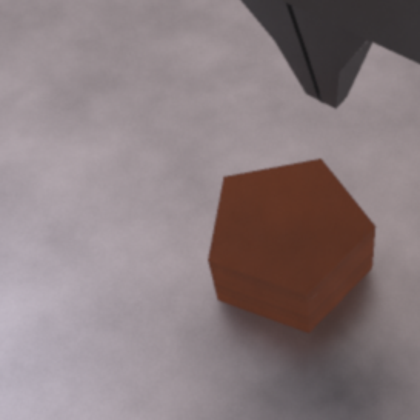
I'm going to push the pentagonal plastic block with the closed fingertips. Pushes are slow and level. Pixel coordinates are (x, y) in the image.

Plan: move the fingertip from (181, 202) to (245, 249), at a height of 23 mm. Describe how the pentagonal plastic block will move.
It slides, and turns counterclockwise by about 20° (seen from above).
